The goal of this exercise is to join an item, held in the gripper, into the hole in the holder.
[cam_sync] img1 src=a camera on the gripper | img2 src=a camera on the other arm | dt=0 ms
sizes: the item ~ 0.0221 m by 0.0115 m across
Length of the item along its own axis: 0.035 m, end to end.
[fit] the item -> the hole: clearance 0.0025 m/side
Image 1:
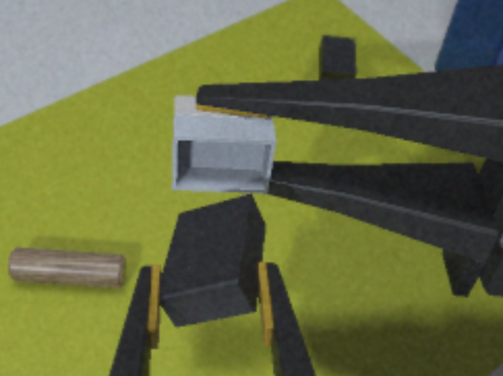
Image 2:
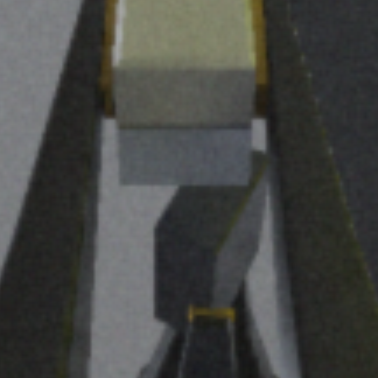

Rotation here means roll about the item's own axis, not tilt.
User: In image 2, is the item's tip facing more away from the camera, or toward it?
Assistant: toward

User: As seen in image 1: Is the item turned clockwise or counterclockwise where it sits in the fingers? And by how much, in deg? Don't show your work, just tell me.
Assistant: counterclockwise, 23°
